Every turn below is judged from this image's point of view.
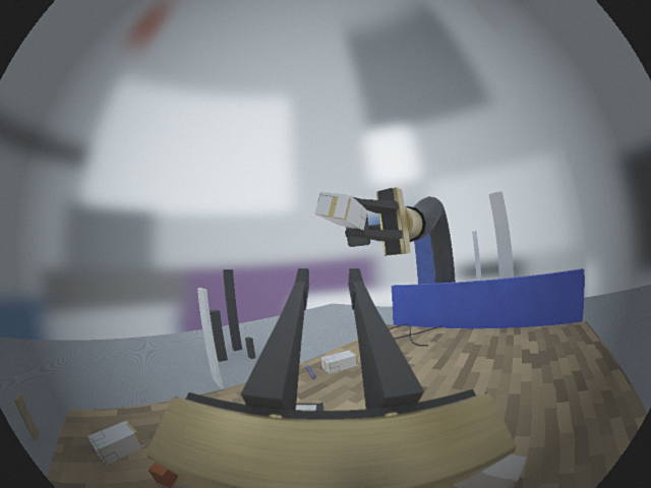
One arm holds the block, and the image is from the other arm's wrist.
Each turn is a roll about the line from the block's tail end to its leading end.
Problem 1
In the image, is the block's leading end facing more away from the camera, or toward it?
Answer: Toward
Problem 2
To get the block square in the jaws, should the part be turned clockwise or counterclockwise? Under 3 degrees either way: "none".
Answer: Counterclockwise
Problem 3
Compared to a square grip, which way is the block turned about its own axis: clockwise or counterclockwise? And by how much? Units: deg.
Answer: Clockwise, 19 degrees
